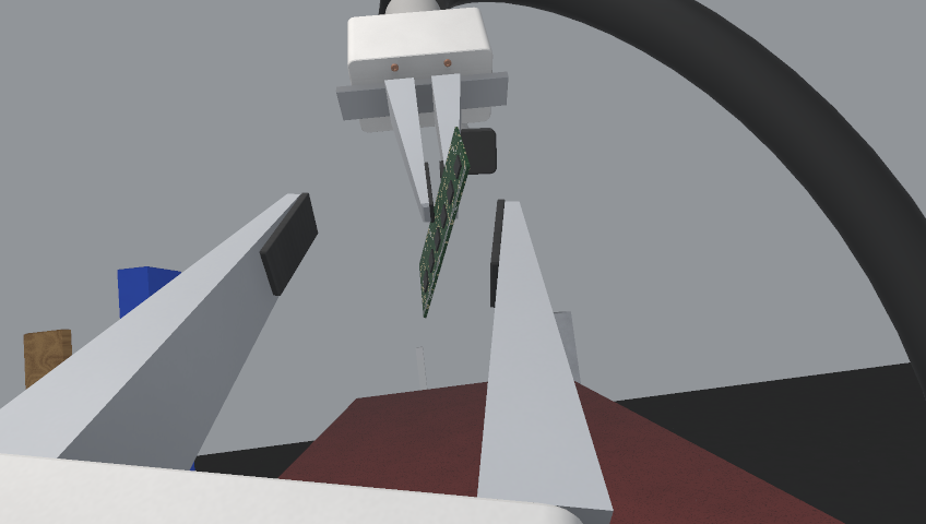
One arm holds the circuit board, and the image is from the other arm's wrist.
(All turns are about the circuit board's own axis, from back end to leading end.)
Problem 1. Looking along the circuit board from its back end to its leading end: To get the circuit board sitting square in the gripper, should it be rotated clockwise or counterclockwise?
clockwise
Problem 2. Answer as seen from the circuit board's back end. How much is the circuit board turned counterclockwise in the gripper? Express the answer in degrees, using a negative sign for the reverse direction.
+18
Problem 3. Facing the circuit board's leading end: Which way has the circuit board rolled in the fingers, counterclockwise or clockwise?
clockwise
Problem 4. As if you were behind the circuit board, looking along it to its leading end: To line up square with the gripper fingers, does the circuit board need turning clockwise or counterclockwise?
clockwise
